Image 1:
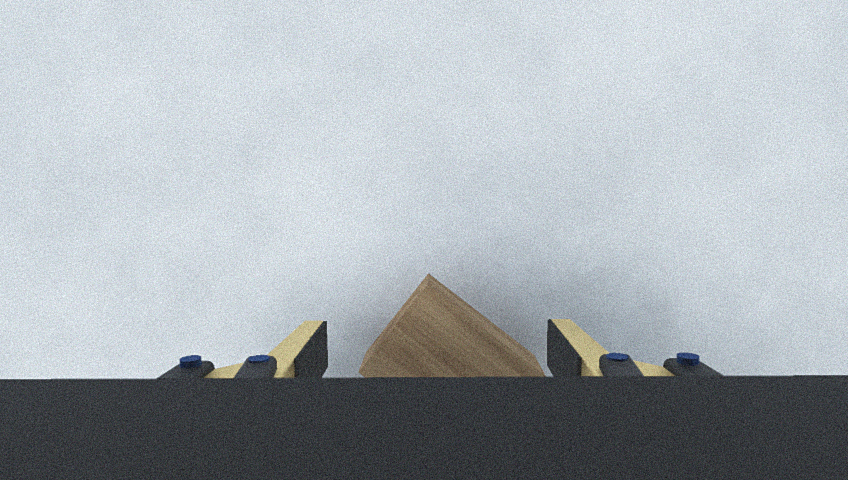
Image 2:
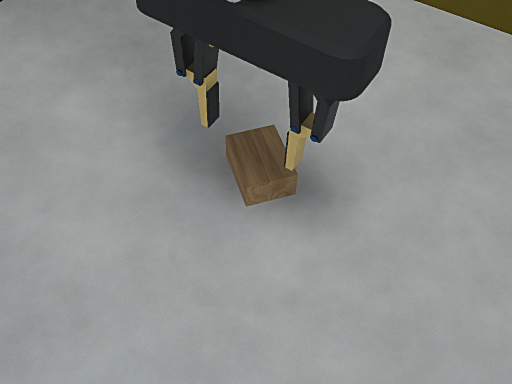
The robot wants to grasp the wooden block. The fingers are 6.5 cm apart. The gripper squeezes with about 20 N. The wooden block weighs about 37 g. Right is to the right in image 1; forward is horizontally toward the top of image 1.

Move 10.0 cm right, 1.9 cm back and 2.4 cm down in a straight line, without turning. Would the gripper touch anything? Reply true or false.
false
